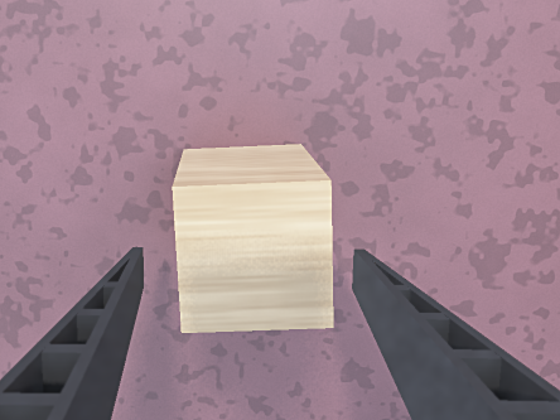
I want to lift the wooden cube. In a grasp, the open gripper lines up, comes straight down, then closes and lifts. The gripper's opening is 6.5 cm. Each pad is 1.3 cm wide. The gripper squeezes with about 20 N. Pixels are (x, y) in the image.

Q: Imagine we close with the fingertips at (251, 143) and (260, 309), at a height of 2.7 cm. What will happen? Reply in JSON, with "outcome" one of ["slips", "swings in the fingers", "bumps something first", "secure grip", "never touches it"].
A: {"outcome": "secure grip"}
